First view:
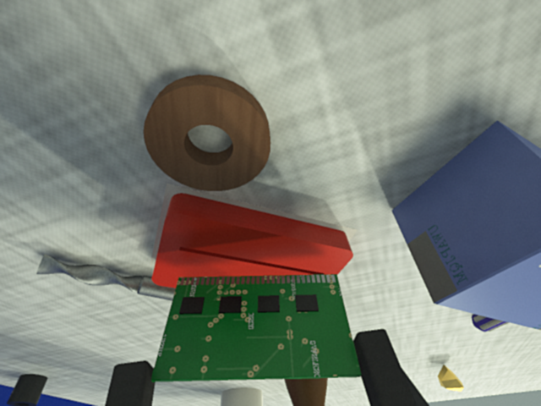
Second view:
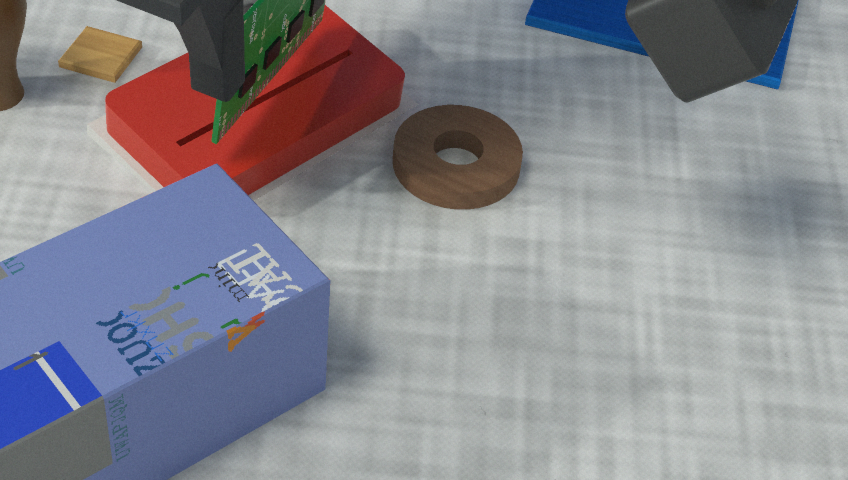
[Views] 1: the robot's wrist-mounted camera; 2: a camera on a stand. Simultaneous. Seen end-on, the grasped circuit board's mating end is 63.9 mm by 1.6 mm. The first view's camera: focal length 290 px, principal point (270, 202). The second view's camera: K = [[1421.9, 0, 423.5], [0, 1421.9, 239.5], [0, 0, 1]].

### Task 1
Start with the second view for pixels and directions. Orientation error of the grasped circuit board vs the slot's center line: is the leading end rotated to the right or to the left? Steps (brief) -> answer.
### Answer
Leading end at (269, 78)
20 mm back along its center line: (277, 24)
If it were straight, that would be at (273, 25)
The difference has a component of 4.4 px to the right
At about 3.68 px/mm, that's 4.4 / 3.68 = 1.2 mm
Its tail end leans asin(1.2 / 20) = 3° that way, so its leading end points to the left
So: left

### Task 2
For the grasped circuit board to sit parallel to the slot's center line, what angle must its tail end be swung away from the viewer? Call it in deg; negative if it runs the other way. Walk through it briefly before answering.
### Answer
If it were straight, the grasped circuit board would be seen about 46° from end-on
It's seen about 48° from end-on
Its tail end leans 48 - 46 = 2° away from the viewer, so its leading end points toward the viewer
So: -2

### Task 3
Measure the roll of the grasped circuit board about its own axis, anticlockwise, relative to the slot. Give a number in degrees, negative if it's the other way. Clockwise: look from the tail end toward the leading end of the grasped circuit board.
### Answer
22

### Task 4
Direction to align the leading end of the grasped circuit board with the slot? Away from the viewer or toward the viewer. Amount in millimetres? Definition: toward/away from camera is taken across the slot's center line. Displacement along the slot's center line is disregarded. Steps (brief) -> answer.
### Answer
The second view: leading end at (269, 78), slot at (267, 95)
The first view: leading end at (258, 276), slot at (257, 262)
Let g be the gap along the axis, d the offset away from the second view's camera, and s the offset to the right in the second view
s ≈ 0.1 mm
In the second view it looks 4.9 mm out along the axis: 0.72 g + 0.7 d = 4.9
In the first view it looks 0.2 mm across the axis (right is positive): -0.9 d - 0.43 s = 0.2
Solving: g = 7.1 mm, d = -0.3 mm
So: away, 0.3 mm

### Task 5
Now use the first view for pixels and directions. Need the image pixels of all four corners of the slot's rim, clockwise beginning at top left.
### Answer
(181, 247), (323, 273), (321, 275), (180, 250)

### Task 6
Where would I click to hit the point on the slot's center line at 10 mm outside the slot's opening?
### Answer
(258, 283)

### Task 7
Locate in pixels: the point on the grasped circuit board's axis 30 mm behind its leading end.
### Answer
(256, 352)

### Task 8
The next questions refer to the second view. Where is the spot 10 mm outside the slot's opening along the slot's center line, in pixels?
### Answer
(269, 70)

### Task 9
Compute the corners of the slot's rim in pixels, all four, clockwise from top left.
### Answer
(177, 141), (346, 50), (351, 54), (182, 145)

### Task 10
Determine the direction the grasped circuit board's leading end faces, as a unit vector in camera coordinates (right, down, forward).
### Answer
[-0.20, 0.66, 0.73]

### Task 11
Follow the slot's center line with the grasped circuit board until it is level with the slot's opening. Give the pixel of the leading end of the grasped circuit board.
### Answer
(268, 96)

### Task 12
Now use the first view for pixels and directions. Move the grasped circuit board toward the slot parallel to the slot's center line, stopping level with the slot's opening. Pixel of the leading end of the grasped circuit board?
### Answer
(257, 262)

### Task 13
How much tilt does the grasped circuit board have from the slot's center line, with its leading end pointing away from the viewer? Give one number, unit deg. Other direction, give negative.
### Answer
2

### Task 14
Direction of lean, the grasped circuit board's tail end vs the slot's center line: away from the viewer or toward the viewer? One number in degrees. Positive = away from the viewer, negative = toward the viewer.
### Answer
-2

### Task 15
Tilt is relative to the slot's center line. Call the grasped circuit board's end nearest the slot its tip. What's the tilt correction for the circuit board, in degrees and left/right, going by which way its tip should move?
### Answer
3° left
